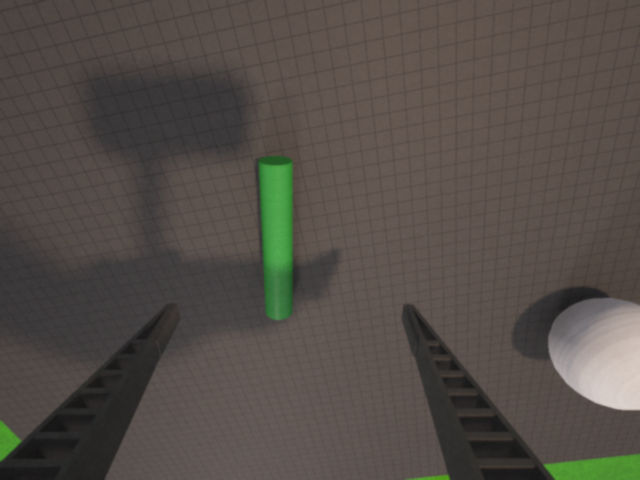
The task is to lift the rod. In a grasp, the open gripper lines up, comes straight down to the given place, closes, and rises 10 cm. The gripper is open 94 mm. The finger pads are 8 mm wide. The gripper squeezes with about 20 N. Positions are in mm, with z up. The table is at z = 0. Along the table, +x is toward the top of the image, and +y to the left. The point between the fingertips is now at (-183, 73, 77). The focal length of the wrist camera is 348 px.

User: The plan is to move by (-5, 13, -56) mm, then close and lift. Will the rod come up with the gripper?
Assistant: No.

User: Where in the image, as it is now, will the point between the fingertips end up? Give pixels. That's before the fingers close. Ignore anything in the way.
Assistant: (275, 252)

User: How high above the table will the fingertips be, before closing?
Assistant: 21 mm

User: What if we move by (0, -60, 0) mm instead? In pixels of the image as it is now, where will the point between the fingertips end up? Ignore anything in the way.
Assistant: (432, 310)
